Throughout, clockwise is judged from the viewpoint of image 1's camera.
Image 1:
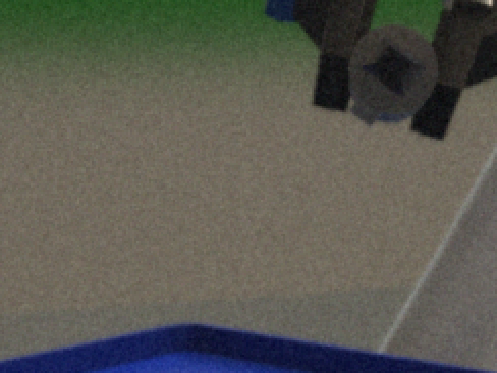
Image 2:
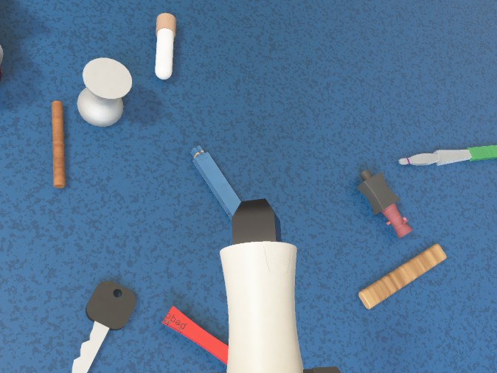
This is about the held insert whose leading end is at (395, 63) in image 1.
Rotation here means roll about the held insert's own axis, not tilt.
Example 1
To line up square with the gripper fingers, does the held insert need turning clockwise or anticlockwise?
anticlockwise
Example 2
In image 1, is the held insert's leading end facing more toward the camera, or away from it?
toward
